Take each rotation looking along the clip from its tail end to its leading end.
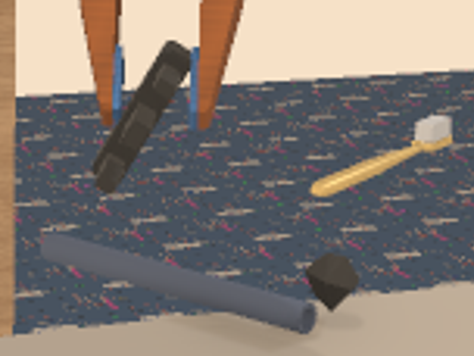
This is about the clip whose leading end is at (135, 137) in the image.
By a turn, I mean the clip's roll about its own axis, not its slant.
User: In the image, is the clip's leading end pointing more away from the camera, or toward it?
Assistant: Toward
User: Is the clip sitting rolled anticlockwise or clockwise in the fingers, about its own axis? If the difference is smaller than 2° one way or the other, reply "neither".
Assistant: Anticlockwise
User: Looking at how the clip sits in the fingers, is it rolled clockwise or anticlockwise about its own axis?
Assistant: Anticlockwise
